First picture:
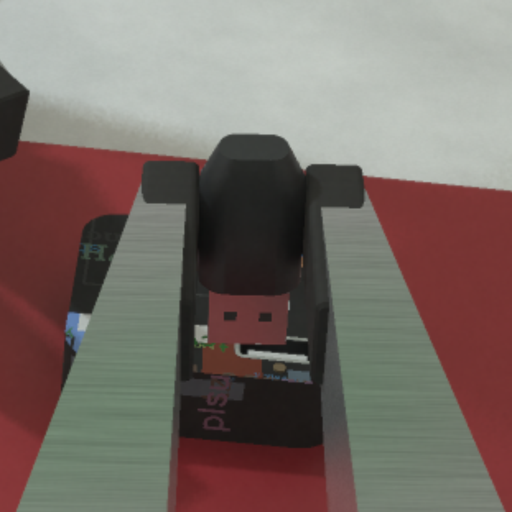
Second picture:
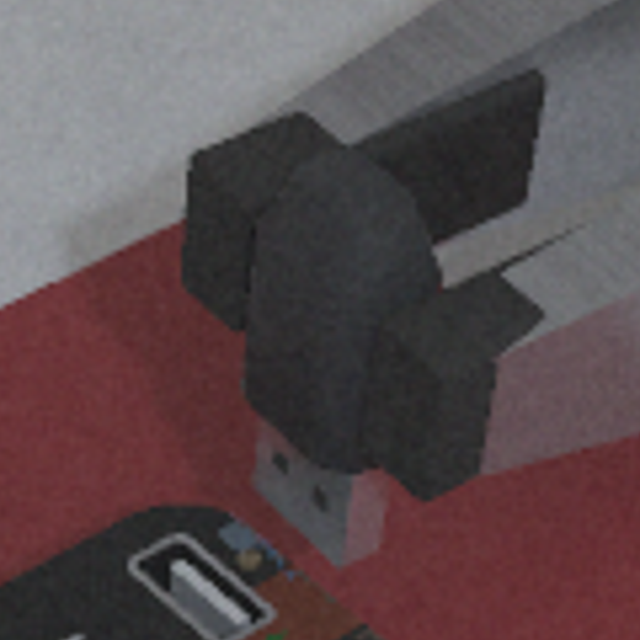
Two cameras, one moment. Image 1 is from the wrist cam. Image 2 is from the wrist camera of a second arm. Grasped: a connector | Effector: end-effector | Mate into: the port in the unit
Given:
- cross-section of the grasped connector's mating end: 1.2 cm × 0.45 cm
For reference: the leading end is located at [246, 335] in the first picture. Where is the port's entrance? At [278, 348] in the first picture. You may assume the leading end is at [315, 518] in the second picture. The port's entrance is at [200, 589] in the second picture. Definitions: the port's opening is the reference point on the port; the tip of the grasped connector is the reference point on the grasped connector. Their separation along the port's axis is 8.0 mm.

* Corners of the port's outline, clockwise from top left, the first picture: [239, 334], [315, 342], [317, 361], [239, 354]
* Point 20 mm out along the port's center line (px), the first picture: [295, 246]
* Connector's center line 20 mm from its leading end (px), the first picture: [250, 231]
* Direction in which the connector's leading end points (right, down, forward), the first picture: [-0.01, 0.83, 0.55]
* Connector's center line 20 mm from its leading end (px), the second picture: [337, 339]
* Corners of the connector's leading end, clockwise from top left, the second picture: [250, 487], [292, 467], [380, 550], [339, 571]
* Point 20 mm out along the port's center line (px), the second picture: [188, 412]
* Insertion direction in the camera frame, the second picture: [0.00, 0.71, 0.70]
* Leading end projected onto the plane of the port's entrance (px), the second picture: [317, 586]
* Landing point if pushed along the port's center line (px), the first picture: [240, 375]
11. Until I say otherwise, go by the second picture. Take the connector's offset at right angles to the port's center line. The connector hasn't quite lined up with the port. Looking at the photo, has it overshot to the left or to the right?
It has overshot to the right.
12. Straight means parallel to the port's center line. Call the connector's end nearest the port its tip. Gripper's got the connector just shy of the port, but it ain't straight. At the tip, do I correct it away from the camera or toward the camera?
Toward
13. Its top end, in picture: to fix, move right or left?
left
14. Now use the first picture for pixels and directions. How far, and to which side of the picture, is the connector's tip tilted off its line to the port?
5° to the right
